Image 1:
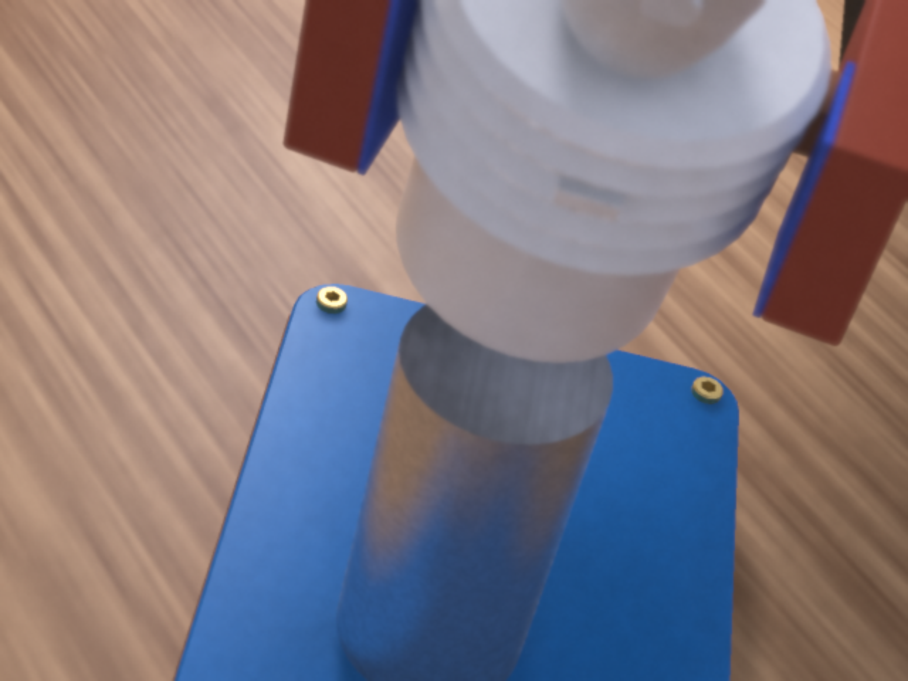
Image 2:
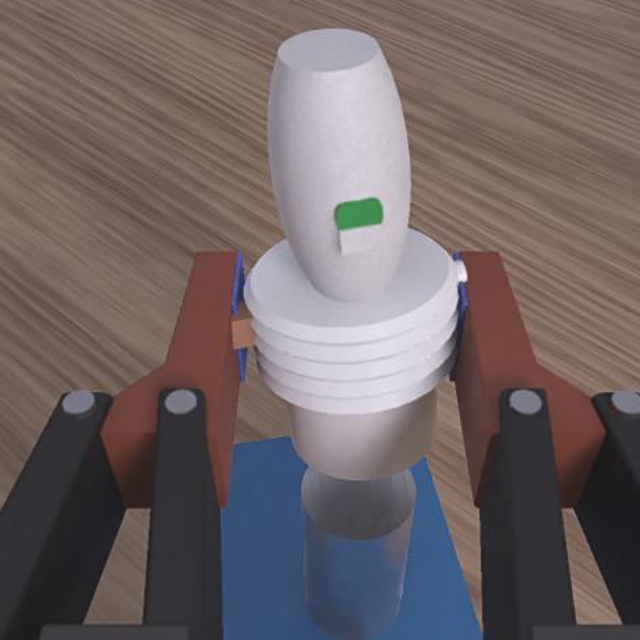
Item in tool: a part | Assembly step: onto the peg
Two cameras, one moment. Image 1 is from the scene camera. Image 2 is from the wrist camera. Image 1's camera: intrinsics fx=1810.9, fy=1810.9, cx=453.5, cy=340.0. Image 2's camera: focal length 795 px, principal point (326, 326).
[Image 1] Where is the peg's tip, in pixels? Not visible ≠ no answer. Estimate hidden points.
(506, 363)

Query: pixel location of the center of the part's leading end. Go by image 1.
(532, 248)

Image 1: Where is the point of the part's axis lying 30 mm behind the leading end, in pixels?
(616, 49)

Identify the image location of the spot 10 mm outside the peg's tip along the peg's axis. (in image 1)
(525, 299)

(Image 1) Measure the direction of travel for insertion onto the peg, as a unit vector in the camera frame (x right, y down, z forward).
[-0.19, 0.71, 0.67]

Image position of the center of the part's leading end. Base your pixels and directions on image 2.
(364, 427)

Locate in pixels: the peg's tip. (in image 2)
(358, 488)

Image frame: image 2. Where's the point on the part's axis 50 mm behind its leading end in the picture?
(342, 203)

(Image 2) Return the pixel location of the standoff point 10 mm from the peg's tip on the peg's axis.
(359, 461)

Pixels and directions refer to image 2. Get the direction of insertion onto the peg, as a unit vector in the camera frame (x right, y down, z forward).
[0.00, 0.70, 0.71]

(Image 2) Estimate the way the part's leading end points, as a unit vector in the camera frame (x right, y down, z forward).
[0.10, 0.81, 0.58]

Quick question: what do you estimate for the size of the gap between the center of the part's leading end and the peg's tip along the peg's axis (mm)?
18.8 mm

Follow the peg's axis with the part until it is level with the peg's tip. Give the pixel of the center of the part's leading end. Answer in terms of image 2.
(361, 480)

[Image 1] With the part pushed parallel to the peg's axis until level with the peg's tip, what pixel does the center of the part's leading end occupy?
(495, 373)

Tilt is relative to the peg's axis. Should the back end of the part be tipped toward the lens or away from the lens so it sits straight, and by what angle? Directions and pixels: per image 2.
Toward the lens, 9°

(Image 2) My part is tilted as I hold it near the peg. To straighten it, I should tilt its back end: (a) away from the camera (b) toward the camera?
b

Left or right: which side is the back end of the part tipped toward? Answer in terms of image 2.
Left

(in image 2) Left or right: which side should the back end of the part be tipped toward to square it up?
Right

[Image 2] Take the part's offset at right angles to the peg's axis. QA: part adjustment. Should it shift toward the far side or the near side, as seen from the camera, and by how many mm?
Near side, 2.3 mm

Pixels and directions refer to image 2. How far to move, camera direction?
2.3 mm toward the camera.

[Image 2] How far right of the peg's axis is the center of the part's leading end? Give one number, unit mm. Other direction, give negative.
0.5
